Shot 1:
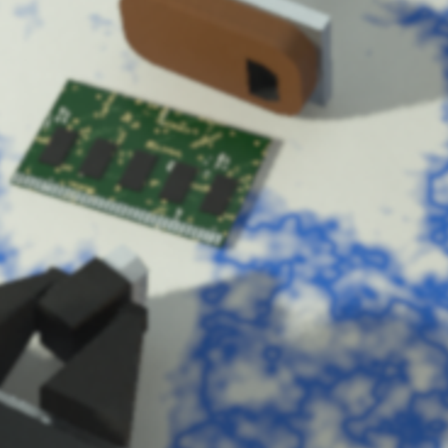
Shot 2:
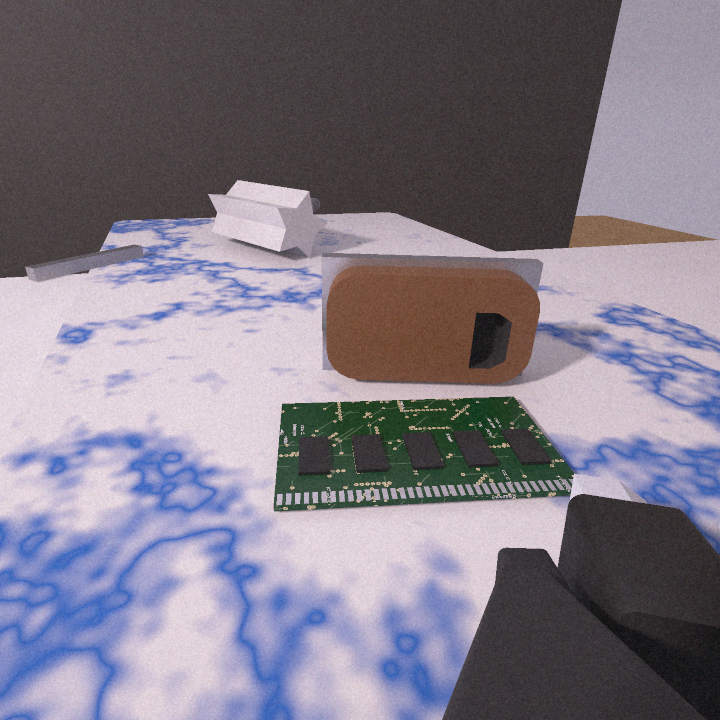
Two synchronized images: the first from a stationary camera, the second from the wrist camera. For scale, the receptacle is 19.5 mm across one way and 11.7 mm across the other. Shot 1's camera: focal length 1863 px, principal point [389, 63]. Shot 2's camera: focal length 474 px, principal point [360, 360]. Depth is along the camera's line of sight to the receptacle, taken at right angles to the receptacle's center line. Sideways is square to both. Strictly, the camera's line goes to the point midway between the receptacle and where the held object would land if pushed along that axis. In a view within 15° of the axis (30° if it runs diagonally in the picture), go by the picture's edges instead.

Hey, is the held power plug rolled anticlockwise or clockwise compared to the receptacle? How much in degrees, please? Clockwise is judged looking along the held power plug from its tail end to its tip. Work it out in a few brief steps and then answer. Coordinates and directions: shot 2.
Across its tip, its midline runs from [565, 524] to [637, 536]
Matched to the receptacle, that would run from [565, 524] to [637, 536]
So it's rolled about 0°
=> 0°
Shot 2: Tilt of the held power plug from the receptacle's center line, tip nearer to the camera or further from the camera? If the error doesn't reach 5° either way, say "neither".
further
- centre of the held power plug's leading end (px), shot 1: [135, 275]
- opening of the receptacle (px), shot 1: [262, 82]
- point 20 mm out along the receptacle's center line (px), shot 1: [232, 127]
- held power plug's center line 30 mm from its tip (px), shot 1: [61, 330]
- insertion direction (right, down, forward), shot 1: [0.44, -0.71, 0.55]
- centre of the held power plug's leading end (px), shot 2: [600, 530]
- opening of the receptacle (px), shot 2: [490, 341]
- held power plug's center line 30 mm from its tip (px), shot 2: [669, 679]
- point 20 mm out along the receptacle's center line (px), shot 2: [507, 369]
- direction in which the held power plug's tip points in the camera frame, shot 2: [0.23, -0.21, 0.95]
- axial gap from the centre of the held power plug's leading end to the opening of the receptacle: 80.1 mm
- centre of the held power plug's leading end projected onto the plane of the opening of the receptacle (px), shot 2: [489, 341]
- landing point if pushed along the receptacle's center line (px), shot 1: [262, 82]
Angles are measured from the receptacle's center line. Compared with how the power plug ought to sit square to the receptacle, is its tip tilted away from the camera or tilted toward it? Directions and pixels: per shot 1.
Away from the camera
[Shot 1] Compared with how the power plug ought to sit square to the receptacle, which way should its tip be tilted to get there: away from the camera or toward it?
Toward it
